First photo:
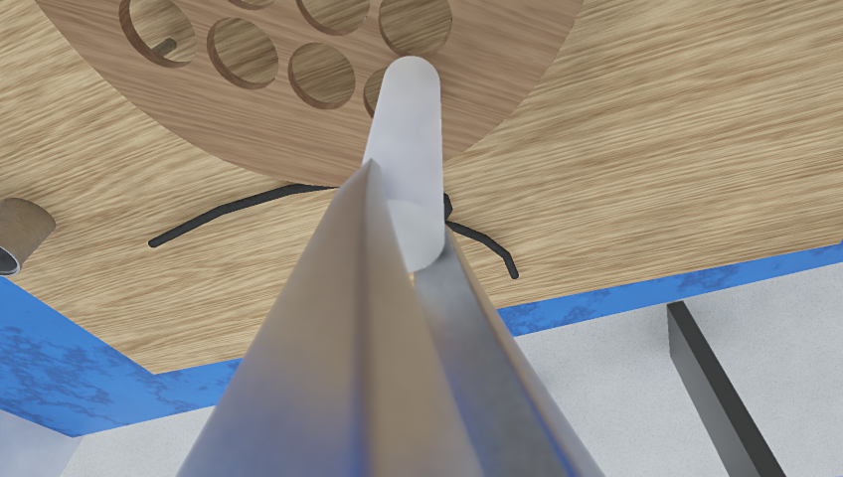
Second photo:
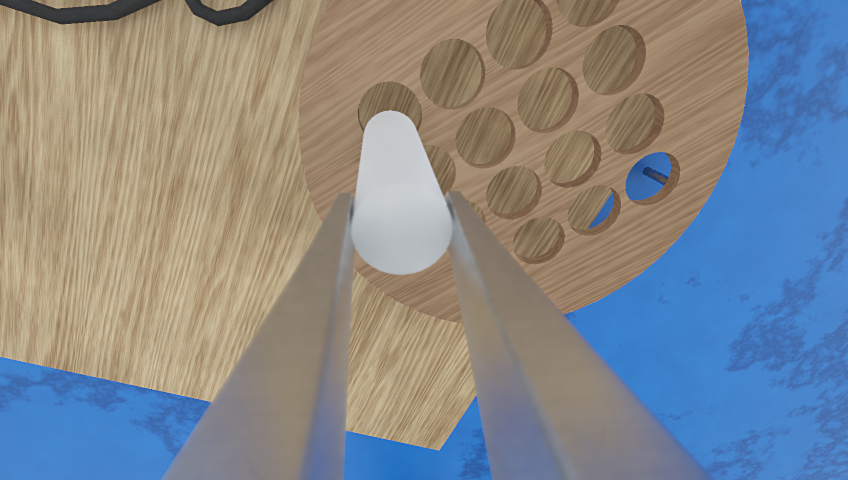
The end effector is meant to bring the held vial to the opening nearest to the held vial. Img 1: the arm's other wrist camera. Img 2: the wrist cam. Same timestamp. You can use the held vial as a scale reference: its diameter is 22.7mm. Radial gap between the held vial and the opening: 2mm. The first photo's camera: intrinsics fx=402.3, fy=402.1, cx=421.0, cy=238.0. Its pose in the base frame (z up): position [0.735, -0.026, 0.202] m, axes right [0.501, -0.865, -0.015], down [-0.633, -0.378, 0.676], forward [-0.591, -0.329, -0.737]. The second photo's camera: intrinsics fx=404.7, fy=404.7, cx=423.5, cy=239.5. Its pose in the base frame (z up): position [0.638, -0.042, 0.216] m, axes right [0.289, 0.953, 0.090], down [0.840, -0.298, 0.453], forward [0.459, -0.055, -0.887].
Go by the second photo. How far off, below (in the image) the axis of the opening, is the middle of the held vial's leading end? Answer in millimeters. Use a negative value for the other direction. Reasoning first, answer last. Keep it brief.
Tip at (390, 137), opening at (390, 115)
Gap along the axis ≈ 0.4 mm
Pushed straight in, it lands at (390, 137)
Its miss has a component of 22.0 px down in the image
Scale that way ≈ 2.41 px/mm
Offset = 22.0 / 2.41 = 9.1 mm
Final answer: 9.1

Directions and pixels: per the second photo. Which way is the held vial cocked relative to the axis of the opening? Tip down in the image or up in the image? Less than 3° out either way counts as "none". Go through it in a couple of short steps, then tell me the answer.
Tip at (390, 137)
50 mm back along its center line: (395, 173)
If it were straight, that would be at (393, 174)
The difference has a component of 0.1 px up in the image
At about 3.05 px/mm, that's 0.1 / 3.05 = 0.0 mm
Its rear end leans asin(0.0 / 50) = 0° that way
Final answer: none

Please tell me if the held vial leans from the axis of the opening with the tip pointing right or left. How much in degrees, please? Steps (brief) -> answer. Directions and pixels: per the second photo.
Tip at (390, 137)
50 mm back along its center line: (395, 173)
If it were straight, that would be at (393, 174)
The difference has a component of 1.8 px right
At about 3.17 px/mm, that's 1.8 / 3.17 = 0.6 mm
Its rear end leans asin(0.6 / 50) = 1° that way, so its tip points left
Final answer: left, 1°
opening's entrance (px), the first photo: (395, 99)
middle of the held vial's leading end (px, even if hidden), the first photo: (411, 84)
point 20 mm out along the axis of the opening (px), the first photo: (392, 121)
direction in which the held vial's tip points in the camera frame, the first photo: [0.02, -0.67, 0.74]
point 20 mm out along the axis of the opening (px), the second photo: (391, 125)
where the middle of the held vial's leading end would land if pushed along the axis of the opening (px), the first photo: (411, 84)

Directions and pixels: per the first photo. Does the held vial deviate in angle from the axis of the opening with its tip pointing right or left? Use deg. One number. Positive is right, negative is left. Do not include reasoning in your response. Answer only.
1

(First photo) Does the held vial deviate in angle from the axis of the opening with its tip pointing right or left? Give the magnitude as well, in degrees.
right, 1°
